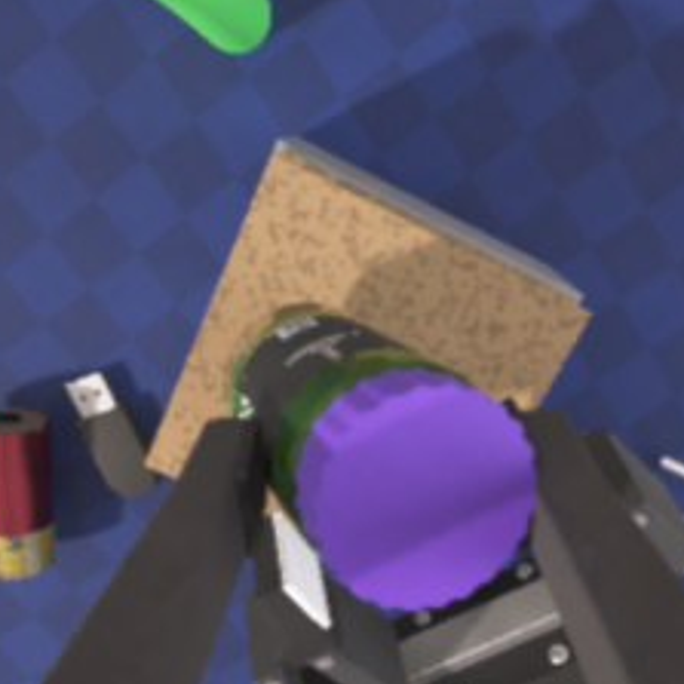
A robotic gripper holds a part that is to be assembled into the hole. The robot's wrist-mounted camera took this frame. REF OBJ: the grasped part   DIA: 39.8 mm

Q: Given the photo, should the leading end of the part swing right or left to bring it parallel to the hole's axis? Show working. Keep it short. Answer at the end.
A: Leading end at [312, 395]
50 mm back along its center line: [383, 460]
If it were straight, that would be at [292, 477]
The difference has a component of 84.1 px right
At about 5.58 px/mm, that's 84.1 / 5.58 = 15.1 mm
Its back end leans asin(15.1 / 50) = 18° that way, so its leading end points left
Answer: right
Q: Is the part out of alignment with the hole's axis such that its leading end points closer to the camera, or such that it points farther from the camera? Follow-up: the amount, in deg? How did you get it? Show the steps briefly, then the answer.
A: Leading end at [312, 395]
50 mm back along its center line: [383, 460]
If it were straight, that would be at [292, 477]
The difference has a component of 32.9 px closer to the camera
At about 5.19 px/mm, that's 32.9 / 5.19 = 6.3 mm
Its back end leans asin(6.3 / 50) = 7° that way, so its leading end points farther from the camera
Answer: farther, 7°
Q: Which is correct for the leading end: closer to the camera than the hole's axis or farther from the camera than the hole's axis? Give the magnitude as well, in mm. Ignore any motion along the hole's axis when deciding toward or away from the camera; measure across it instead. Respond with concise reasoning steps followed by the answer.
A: Leading end at [312, 395], hole at [309, 387]
Gap along the axis ≈ 12.4 mm
Pushed straight in, it lands at [315, 380]
Its miss has a component of 7.4 px closer to the camera
Scale that way ≈ 3.93 px/mm
Offset = 7.4 / 3.93 = 1.9 mm
Answer: closer, 1.9 mm
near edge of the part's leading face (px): [327, 319]
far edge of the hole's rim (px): [291, 462]
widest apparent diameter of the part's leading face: 154 px
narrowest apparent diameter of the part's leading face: 145 px
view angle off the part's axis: 20°
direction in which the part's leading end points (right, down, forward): [-0.33, -0.32, 0.89]
